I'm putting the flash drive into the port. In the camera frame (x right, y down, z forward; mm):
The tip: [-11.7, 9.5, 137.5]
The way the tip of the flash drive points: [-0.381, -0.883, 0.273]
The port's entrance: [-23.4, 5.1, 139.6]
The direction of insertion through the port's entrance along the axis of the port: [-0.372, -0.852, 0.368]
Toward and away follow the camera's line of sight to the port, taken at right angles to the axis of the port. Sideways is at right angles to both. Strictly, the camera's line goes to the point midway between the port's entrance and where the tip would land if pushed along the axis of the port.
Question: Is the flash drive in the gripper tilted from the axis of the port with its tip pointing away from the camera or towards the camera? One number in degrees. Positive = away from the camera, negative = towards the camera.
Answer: -6
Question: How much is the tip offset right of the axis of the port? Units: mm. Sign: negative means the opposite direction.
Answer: 9.1
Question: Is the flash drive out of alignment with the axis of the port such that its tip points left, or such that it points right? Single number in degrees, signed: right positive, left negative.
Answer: -1
